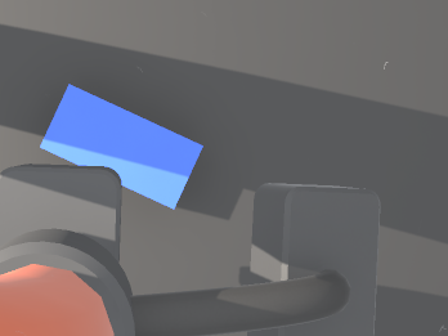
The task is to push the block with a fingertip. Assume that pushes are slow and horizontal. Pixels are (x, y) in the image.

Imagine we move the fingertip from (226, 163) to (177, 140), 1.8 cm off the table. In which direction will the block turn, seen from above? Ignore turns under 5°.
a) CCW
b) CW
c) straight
a
